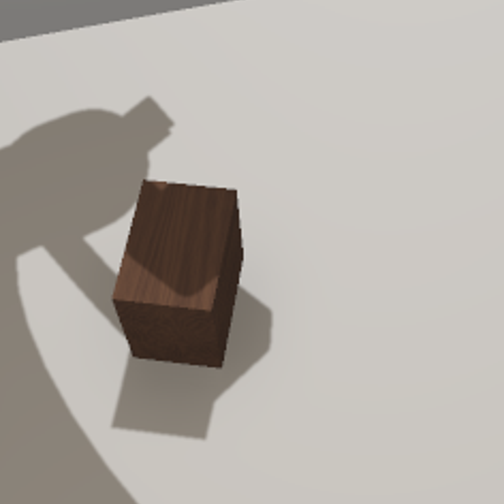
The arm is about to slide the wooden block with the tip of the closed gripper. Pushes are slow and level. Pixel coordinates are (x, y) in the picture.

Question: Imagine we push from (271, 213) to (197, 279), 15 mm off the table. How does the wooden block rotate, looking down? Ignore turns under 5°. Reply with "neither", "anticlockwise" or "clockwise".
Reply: neither
